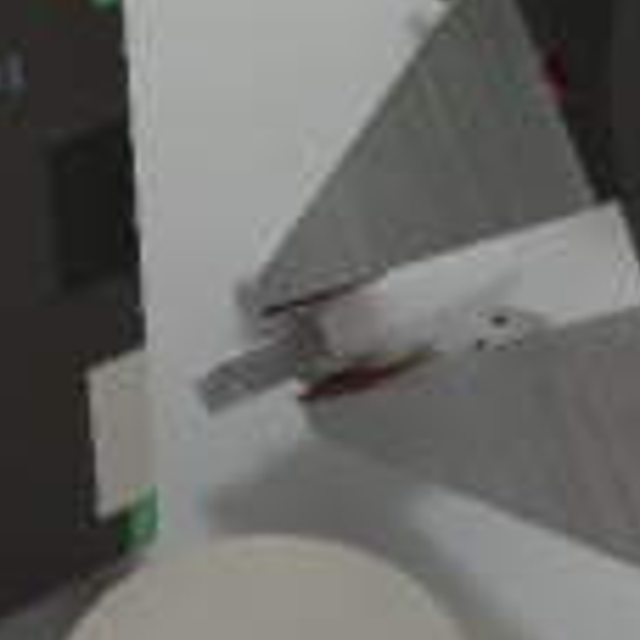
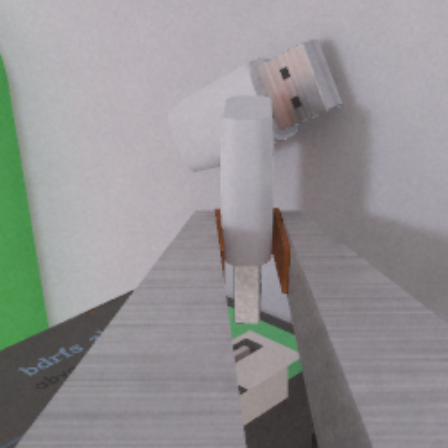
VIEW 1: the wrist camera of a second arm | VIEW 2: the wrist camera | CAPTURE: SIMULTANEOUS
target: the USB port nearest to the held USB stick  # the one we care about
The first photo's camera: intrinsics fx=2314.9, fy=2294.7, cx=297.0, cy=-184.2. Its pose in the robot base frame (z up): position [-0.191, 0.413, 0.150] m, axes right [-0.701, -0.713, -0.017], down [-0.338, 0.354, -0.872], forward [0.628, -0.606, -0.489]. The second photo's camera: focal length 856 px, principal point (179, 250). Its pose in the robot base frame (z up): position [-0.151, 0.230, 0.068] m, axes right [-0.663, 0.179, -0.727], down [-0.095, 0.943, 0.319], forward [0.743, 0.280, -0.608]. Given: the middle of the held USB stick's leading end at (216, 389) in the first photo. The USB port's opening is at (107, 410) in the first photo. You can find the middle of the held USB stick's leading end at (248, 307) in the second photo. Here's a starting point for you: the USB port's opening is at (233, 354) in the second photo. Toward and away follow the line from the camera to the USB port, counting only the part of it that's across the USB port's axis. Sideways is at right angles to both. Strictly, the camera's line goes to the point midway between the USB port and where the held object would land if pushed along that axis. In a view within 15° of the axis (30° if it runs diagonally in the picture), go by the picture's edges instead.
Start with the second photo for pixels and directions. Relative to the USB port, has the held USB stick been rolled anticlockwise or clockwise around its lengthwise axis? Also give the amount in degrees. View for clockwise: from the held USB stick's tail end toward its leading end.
40° anticlockwise
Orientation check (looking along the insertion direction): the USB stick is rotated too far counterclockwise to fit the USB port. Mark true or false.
True
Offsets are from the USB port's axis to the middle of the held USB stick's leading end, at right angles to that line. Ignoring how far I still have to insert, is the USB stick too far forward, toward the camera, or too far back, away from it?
It's too far forward.
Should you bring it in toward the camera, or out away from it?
Out away from it
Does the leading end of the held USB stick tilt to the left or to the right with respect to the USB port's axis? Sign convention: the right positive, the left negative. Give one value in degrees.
-1
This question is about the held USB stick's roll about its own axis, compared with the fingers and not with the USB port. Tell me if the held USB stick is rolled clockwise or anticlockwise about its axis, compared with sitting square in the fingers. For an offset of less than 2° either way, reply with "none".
clockwise
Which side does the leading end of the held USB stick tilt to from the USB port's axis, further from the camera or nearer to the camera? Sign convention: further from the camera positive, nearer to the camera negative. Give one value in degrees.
2
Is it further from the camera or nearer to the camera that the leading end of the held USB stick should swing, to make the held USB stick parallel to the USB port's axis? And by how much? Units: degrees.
2° nearer
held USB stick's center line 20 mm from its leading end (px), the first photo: (365, 322)
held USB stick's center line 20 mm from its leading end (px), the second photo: (247, 206)
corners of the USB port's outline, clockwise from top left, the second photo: (201, 362), (246, 337), (264, 346), (220, 372)
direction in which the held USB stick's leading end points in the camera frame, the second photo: [0.04, 0.90, 0.44]
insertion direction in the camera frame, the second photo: [0.05, 0.91, 0.42]
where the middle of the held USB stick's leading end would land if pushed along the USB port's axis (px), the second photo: (249, 361)
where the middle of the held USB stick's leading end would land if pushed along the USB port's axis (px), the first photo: (125, 432)
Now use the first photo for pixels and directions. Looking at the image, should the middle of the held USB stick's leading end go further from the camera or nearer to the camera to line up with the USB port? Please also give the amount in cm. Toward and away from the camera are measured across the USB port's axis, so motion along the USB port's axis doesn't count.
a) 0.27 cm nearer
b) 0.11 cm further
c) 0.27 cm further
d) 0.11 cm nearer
c
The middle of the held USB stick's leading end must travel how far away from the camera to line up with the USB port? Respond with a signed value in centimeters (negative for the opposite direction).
0.27
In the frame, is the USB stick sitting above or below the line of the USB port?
Below
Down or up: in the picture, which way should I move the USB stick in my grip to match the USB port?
up
